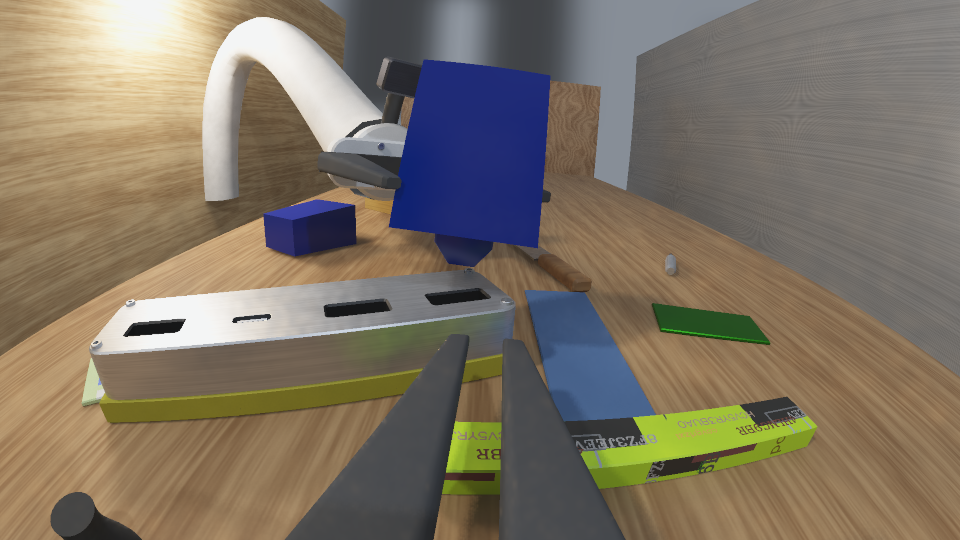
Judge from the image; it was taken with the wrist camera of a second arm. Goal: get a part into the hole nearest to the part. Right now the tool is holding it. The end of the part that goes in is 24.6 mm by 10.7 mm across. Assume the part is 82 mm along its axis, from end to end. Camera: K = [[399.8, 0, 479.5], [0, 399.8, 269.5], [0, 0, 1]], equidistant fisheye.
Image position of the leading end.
[461, 263]
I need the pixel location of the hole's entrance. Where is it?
[457, 296]
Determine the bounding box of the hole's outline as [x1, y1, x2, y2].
[425, 288, 490, 304]
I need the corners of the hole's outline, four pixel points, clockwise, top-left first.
[425, 294], [479, 288], [490, 297], [433, 304]
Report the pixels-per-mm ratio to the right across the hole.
2.3
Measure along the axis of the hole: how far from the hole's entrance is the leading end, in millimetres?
12.0 mm
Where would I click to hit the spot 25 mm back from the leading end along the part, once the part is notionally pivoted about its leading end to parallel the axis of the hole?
[463, 207]
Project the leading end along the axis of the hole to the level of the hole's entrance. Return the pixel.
[460, 289]
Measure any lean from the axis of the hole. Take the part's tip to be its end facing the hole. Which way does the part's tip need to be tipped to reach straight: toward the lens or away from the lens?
Away from the lens, by 2°.
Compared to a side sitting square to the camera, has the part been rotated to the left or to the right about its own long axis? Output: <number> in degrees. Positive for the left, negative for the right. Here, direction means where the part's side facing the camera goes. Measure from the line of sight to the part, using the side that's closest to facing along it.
+3
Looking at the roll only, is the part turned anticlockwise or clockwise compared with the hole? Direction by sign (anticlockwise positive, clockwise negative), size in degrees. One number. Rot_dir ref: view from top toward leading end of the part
-26
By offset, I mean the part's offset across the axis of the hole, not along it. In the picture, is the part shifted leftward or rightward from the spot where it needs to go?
It's shifted rightward.
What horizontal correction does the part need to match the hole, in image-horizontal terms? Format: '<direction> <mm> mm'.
left 0.9 mm
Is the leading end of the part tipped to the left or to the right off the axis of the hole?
Left
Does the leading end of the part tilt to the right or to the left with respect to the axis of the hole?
Left
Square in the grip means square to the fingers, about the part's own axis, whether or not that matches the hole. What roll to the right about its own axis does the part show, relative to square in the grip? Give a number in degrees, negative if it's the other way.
-27
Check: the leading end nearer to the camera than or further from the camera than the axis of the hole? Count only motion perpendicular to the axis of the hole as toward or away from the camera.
Further
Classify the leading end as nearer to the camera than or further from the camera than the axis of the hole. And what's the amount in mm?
7.6 mm further
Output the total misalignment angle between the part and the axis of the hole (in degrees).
5
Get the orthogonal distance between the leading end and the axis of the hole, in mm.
7.7
